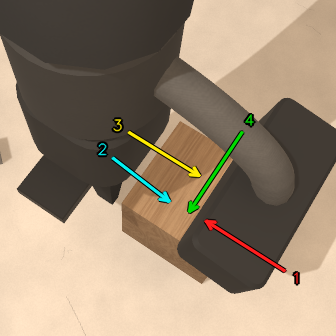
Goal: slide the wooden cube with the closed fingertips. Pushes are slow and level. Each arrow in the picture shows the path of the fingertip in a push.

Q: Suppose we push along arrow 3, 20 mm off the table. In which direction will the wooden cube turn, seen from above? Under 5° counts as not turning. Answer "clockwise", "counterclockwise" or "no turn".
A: clockwise
